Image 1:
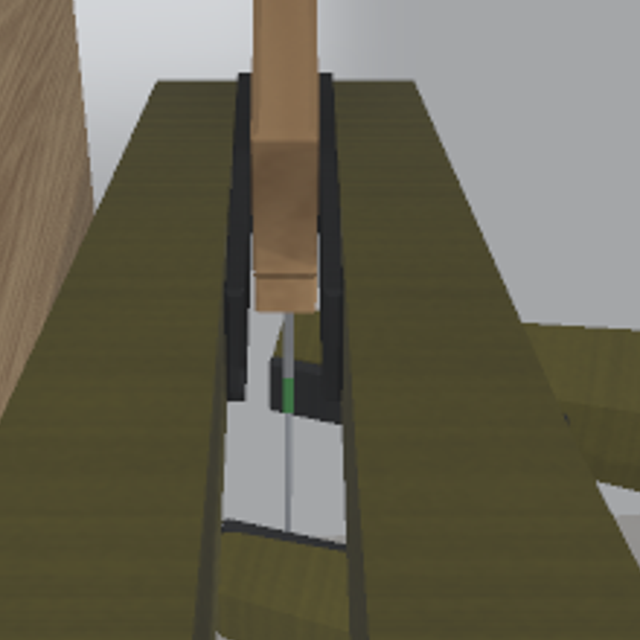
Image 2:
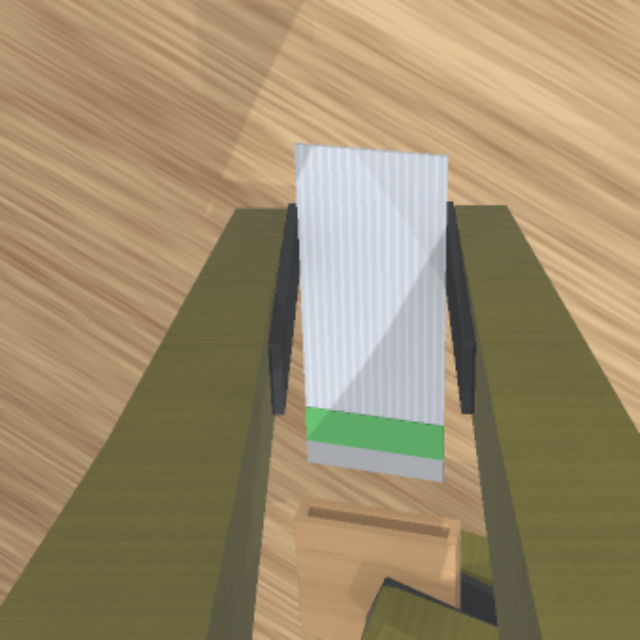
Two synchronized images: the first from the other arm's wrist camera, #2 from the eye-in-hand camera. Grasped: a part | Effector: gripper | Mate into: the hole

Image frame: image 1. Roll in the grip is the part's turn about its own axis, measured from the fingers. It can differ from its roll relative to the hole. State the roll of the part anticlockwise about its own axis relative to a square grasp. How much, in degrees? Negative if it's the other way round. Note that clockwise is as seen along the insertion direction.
-13
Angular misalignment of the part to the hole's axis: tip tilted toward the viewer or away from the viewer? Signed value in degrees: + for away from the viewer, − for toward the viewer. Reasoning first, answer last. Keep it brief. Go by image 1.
Tip at (288, 266)
30 mm back along its center line: (288, 434)
If it were straight, that would be at (289, 431)
The difference has a component of 2.3 px toward the viewer
At about 7.98 px/mm, that's 2.3 / 7.98 = 0.3 mm
Its back end leans asin(0.3 / 30) = 1° that way, so its tip points away from the viewer
Answer: 1
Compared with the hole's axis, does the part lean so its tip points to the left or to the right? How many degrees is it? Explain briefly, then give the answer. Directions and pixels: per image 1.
Tip at (288, 266)
30 mm back along its center line: (288, 434)
If it were straight, that would be at (289, 431)
The difference has a component of 0.3 px to the left
At about 9.02 px/mm, that's 0.3 / 9.02 = 0.0 mm
Its back end leans asin(0.0 / 30) = 0° that way
Answer: 0°
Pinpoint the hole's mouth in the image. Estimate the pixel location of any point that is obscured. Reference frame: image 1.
(285, 203)
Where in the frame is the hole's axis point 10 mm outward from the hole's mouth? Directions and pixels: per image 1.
(285, 267)
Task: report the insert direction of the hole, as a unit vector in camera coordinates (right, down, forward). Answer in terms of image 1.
[0.00, -0.74, -0.67]
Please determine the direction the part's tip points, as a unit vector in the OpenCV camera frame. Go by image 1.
[0.00, -0.75, -0.67]
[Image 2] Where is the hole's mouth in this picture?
(376, 520)
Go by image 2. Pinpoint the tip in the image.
(375, 469)
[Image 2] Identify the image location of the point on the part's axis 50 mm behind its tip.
(370, 164)
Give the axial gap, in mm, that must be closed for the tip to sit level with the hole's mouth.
9.9 mm
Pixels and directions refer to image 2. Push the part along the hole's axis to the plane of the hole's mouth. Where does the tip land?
(376, 521)
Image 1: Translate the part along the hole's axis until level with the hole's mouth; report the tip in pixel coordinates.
(288, 203)
